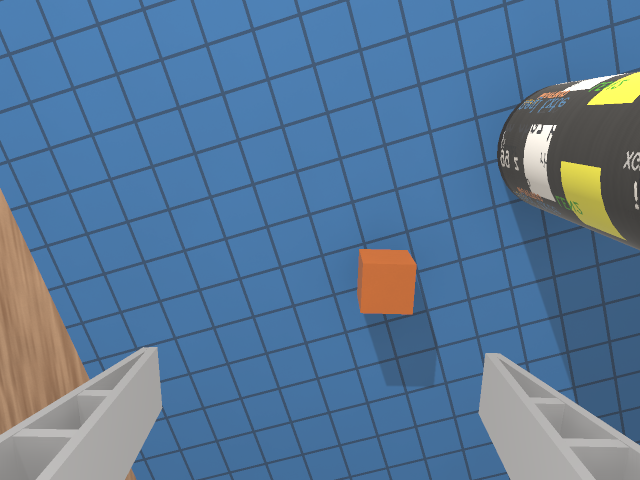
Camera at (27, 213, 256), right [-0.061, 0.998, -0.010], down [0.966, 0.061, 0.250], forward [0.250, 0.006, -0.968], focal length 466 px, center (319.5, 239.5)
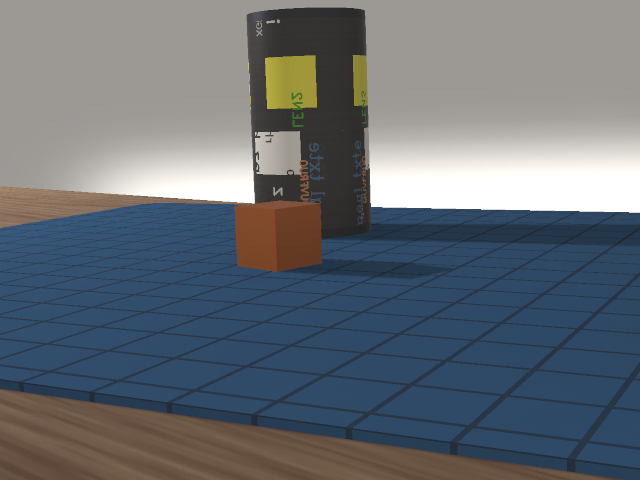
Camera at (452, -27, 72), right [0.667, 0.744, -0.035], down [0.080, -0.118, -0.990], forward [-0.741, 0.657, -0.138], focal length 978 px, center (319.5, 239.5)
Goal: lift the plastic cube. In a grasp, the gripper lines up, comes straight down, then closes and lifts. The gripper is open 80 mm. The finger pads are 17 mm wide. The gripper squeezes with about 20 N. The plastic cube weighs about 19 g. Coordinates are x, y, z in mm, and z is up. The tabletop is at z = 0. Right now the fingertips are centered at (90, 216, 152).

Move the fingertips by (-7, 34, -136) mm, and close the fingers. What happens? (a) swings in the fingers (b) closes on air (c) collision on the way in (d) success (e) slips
b

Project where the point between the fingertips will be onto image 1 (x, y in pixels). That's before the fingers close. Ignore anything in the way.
(387, 233)

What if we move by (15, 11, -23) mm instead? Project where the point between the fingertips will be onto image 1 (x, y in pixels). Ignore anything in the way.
(355, 386)

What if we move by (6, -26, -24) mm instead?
(233, 349)
